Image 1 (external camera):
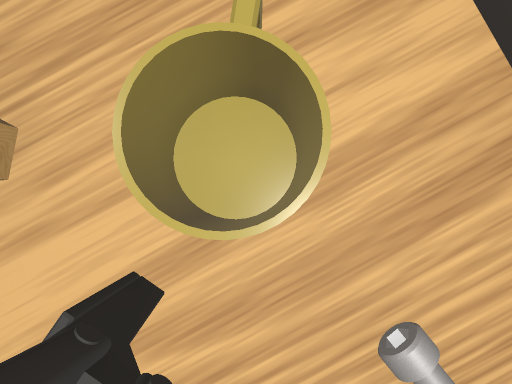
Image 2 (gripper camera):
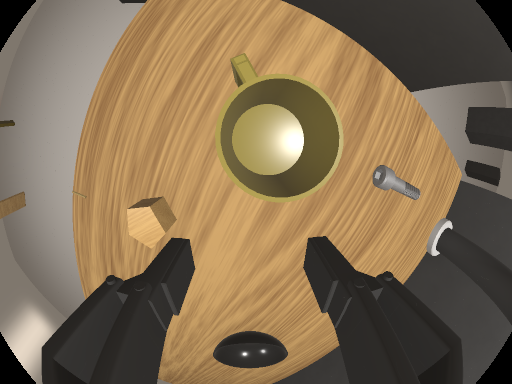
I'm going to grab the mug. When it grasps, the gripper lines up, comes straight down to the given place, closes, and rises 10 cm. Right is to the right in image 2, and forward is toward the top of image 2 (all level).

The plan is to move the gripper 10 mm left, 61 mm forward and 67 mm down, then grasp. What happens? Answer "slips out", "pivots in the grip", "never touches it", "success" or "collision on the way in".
success

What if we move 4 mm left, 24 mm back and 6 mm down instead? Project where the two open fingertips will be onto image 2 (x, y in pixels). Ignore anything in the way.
(195, 278) and (291, 278)

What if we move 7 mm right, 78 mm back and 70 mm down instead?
(227, 275) and (285, 273)

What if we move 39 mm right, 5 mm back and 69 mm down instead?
(256, 215) and (322, 213)

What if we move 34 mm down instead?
(204, 228) and (292, 227)
